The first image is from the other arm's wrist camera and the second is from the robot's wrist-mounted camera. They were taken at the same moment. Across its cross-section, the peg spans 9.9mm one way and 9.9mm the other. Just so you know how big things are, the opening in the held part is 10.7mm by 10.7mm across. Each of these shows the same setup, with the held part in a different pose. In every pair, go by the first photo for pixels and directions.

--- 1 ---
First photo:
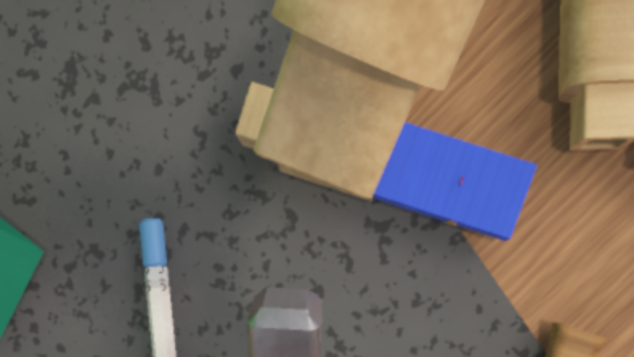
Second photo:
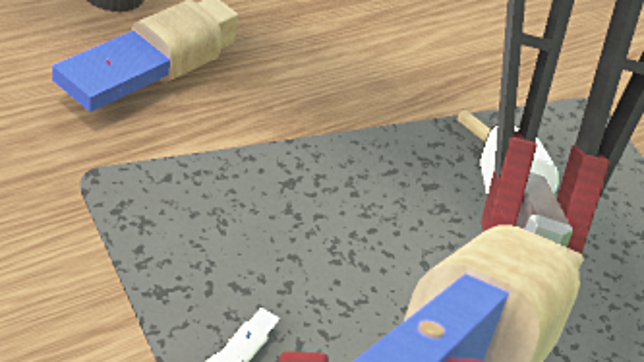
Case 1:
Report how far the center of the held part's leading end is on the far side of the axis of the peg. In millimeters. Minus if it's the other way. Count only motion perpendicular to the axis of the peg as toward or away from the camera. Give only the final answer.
2.4
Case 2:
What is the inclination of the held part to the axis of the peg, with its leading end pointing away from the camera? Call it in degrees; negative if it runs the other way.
-4
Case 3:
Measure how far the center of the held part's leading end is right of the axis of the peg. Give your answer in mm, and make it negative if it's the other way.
3.4

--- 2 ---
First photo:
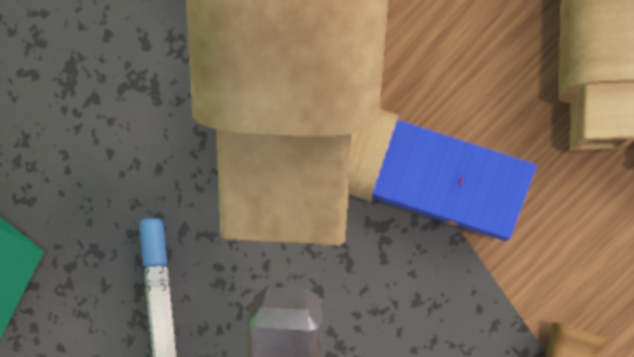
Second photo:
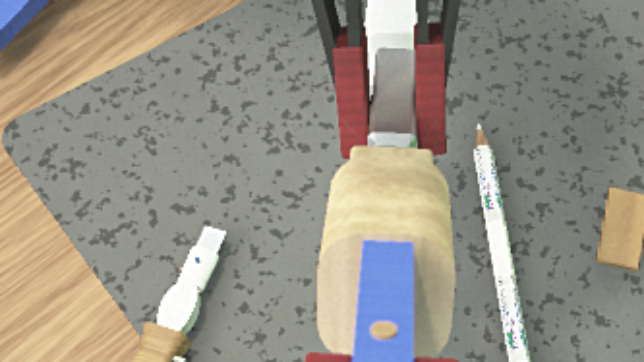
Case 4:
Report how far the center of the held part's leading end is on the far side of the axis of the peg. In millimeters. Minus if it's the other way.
0.0
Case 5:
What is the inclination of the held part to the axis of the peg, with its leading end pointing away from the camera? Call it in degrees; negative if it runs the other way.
0
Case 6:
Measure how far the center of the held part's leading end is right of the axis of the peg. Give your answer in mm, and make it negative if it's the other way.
0.0
